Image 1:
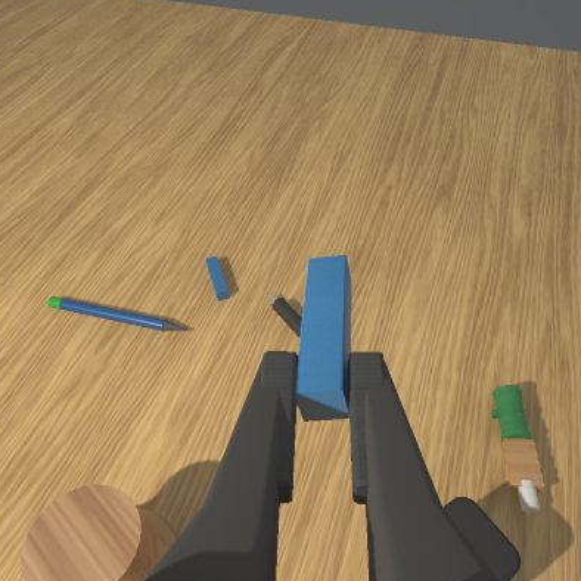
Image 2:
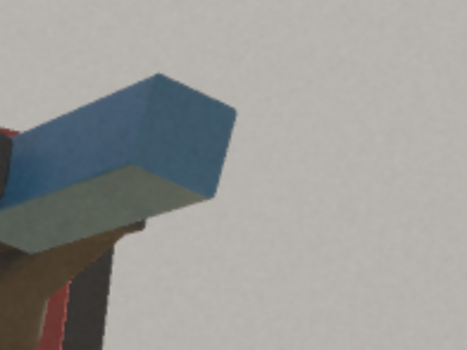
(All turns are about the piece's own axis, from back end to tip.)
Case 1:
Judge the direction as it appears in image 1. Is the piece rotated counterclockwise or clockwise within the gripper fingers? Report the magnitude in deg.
10.5° counterclockwise
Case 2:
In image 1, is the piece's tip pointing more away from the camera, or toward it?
away
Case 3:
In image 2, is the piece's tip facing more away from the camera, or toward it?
toward
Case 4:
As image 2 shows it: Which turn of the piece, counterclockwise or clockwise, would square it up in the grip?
counterclockwise
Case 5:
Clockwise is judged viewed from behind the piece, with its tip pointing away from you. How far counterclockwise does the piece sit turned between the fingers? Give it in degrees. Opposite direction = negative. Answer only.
10.5
